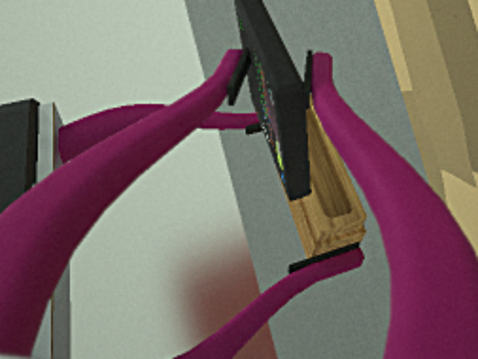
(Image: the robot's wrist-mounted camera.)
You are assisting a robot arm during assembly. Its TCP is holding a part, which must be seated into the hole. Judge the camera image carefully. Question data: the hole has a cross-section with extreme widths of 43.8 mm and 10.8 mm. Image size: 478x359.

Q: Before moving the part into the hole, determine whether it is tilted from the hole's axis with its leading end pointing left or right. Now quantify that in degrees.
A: right, 11°

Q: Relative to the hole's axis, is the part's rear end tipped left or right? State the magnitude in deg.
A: left, 11°

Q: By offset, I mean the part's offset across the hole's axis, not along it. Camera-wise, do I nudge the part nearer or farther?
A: farther

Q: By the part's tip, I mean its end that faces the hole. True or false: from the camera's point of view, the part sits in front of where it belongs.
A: True

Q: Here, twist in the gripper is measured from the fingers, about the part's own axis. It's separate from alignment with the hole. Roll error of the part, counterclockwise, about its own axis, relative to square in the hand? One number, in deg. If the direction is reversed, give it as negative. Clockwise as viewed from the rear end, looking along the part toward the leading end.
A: 24

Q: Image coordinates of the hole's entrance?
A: (316, 154)

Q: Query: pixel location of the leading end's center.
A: (278, 142)

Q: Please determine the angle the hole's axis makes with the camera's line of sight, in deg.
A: 30°

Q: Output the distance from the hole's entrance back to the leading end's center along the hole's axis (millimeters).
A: 21.3 mm

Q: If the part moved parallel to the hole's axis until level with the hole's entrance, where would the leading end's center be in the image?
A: (272, 175)

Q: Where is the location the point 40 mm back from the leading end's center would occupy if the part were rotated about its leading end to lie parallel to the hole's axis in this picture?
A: (294, 60)
